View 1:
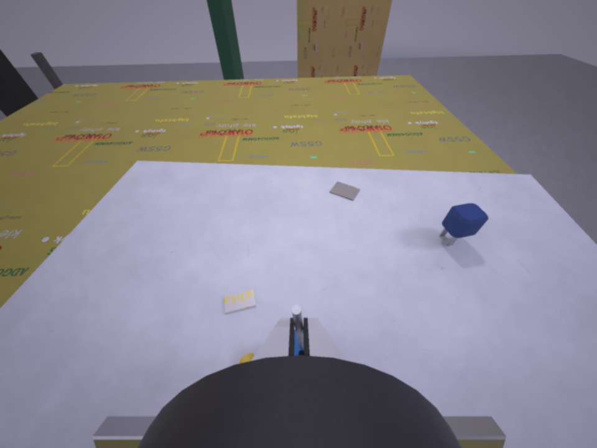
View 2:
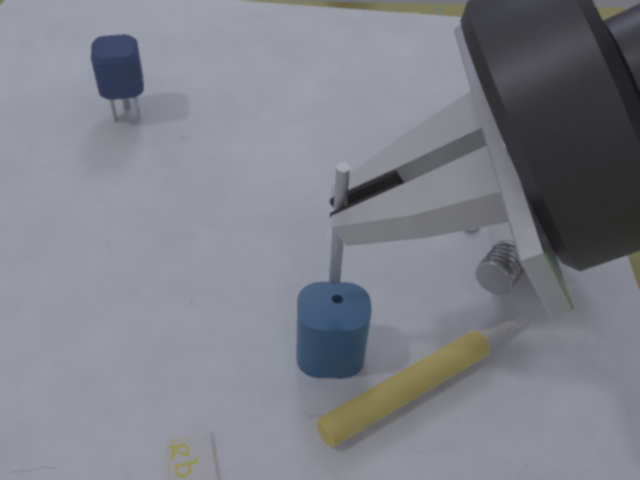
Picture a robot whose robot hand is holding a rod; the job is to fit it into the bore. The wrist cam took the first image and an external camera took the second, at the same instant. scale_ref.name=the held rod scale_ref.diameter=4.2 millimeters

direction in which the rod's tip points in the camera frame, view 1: [0.06, 0.67, 0.74]
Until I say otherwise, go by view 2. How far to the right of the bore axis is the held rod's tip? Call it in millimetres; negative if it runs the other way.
-1.6
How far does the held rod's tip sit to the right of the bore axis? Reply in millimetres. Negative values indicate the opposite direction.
-1.6
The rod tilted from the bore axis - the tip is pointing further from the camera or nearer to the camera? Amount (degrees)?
2.9° further
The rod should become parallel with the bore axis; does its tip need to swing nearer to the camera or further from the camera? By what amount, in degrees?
2.9° nearer
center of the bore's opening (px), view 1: (301, 353)
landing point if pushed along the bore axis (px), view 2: (333, 298)
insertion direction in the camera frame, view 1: [0.01, 0.67, 0.74]
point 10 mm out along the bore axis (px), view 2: (338, 281)
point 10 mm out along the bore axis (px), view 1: (301, 349)
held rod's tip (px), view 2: (334, 279)
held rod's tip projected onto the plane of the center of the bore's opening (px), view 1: (302, 350)
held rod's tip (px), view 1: (302, 346)
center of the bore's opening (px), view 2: (337, 299)
